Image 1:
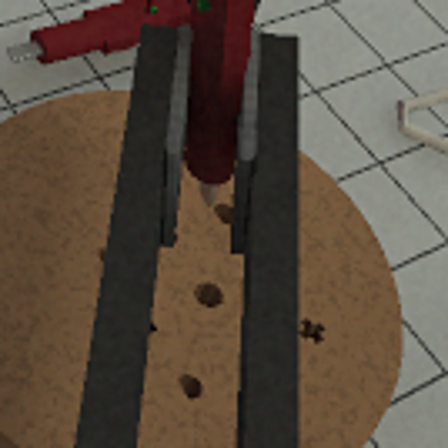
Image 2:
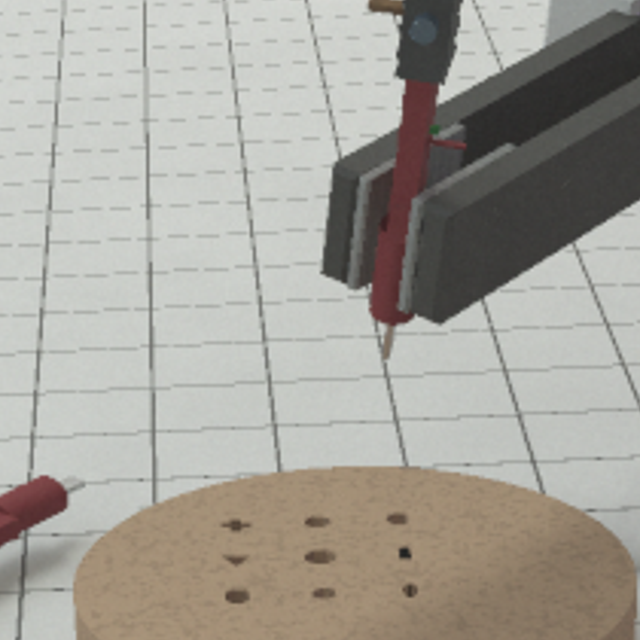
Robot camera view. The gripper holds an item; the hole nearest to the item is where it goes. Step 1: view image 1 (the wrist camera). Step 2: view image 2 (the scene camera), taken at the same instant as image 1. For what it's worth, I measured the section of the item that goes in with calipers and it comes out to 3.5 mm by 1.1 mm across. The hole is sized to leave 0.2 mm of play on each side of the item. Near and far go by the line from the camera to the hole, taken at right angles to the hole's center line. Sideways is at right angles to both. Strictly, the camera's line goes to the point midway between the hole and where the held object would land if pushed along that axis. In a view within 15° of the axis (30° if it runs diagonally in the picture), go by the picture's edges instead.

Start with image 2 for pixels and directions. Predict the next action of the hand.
Swing the item's back end 7° to the left and 9° further from the camera, pivoting on its leading end. Roll it 12° anticlockwise, as seen from its back end. Move the item 2 mm to the right. Then slide it straight in.

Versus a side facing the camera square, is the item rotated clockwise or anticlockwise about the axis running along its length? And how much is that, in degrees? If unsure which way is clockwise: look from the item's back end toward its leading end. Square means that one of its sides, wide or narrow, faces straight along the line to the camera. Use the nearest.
Unclear from this view: probably between 41° clockwise and 11° anticlockwise. A closer look or another angle would help.

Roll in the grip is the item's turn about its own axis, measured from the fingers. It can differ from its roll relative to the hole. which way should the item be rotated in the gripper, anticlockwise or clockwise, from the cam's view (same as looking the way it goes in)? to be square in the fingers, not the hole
clockwise
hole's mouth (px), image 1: [146, 320]
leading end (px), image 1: [206, 197]
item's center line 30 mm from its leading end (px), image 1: [220, 20]
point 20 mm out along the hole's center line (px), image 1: [177, 242]
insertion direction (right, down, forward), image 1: [-0.16, 0.70, 0.69]
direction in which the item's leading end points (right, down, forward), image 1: [0.02, 0.77, 0.63]
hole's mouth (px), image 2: [404, 553]
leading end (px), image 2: [387, 352]
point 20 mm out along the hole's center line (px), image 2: [403, 416]
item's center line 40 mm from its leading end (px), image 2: [423, 74]
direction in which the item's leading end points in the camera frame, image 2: [-0.04, 0.81, 0.59]
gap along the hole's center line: 29 mm
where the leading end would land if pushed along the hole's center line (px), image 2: [389, 554]
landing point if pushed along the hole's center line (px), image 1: [158, 316]

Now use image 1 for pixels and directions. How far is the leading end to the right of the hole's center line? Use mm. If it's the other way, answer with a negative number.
1

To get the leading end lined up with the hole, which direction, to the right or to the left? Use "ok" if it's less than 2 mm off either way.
ok

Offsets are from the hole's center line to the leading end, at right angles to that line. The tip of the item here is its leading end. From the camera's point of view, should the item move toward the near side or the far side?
Toward the near side.

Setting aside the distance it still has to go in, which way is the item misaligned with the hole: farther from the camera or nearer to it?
Farther
